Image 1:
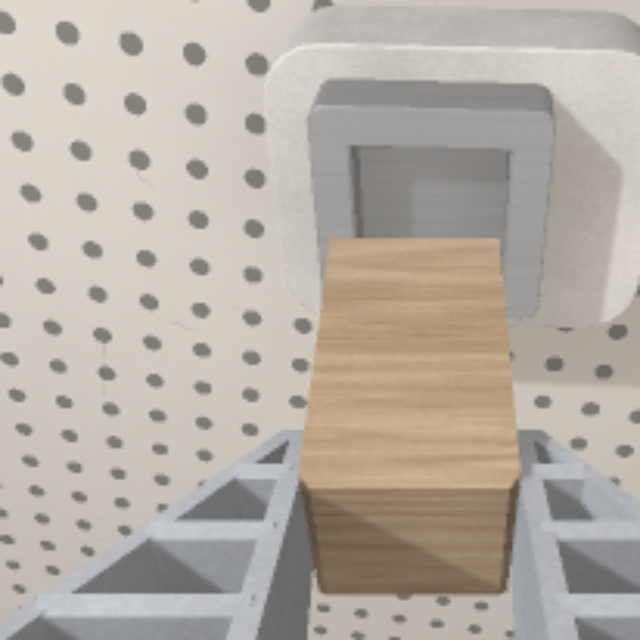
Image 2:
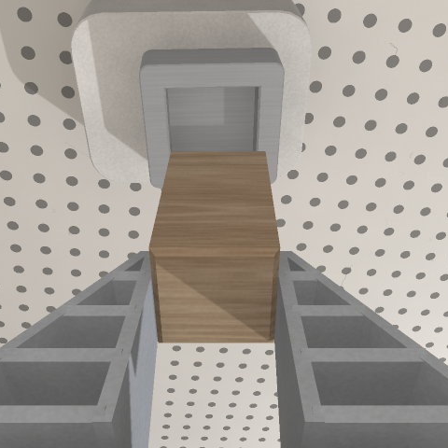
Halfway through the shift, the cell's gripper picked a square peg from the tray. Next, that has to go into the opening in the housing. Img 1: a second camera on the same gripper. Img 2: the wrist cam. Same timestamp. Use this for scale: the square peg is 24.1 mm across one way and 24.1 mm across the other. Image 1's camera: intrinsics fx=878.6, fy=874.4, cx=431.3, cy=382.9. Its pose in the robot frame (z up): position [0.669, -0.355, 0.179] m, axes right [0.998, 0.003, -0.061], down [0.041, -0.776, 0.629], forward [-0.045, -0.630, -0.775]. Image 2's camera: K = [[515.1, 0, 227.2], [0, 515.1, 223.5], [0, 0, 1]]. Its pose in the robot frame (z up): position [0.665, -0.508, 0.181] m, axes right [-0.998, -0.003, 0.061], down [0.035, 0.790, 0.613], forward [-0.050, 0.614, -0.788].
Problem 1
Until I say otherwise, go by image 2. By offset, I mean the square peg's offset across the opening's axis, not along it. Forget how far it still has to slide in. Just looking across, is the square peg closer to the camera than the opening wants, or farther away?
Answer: farther away
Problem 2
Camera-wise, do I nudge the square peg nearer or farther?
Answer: nearer
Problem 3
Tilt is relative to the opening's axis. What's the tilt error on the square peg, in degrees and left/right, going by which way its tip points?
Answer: 3° right
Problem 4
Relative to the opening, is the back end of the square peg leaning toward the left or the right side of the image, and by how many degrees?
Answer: Toward the left side, 3 degrees
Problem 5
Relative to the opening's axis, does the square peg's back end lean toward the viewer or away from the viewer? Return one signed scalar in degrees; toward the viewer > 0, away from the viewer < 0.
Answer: 6
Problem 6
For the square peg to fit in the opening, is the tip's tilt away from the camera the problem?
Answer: Yes
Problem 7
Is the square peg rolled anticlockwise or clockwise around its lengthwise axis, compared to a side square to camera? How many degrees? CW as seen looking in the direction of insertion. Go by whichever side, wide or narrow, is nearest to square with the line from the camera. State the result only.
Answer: Anticlockwise, 2 degrees
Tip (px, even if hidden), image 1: [416, 296]
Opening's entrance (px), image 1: [430, 221]
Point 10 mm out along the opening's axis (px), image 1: [426, 249]
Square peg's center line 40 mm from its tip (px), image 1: [411, 506]
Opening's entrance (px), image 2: [213, 130]
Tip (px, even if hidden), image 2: [218, 191]
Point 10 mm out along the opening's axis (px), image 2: [214, 146]
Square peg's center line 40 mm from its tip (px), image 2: [215, 283]
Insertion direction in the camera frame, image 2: [-0.06, -0.61, 0.79]
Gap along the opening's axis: 29.2 mm
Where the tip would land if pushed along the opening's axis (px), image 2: [214, 138]
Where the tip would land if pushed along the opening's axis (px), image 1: [428, 207]
